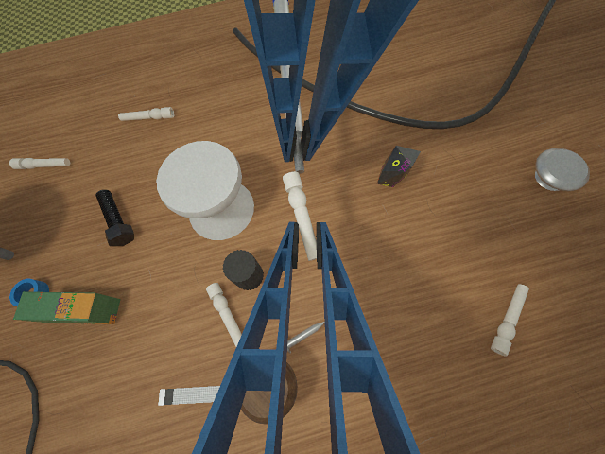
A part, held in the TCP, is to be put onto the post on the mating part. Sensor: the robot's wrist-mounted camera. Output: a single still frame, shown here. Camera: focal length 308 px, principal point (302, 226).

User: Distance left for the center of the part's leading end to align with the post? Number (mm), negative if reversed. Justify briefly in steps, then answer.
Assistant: Leading end at (290, 175), post at (300, 172)
Gap along the axis ≈ 1.4 mm
Pushed straight on, it lands at (290, 173)
Its miss has a component of 9.9 px left
Scale that way ≈ 1.68 px/mm
Offset = 9.9 / 1.68 = 5.9 mm
So: -5.9
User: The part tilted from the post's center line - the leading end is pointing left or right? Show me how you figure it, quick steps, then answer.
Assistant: Leading end at (290, 175)
50 mm back along its center line: (313, 255)
If it were straight, that would be at (299, 258)
The difference has a component of 14.5 px right
At about 1.78 px/mm, that's 14.5 / 1.78 = 8.1 mm
Its back end leans asin(8.1 / 50) = 9° that way, so its leading end points left
So: left
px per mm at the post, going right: 1.7
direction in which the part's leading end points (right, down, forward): [-0.27, -0.94, 0.20]
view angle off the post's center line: 68 degrees
